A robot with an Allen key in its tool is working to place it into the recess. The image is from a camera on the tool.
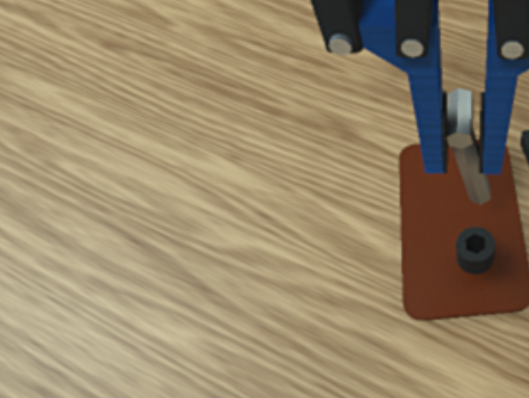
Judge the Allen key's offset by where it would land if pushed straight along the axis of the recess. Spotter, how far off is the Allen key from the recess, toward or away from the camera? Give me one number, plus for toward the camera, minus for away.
-4.0 mm
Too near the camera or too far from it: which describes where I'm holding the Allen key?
Too far from it.
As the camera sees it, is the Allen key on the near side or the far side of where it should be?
the far side
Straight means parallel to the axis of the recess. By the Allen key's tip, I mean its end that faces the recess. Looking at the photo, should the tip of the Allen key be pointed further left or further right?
It should be pointed further left.
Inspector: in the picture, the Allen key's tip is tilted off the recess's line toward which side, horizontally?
Right
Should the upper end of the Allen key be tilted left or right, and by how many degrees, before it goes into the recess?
Right, 10.8 degrees
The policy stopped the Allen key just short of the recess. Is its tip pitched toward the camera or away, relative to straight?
Its tip is pitched away from the camera.
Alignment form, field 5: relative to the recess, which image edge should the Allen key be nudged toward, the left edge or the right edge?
Left edge
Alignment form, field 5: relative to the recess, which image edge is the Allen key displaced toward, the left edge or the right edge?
Right edge
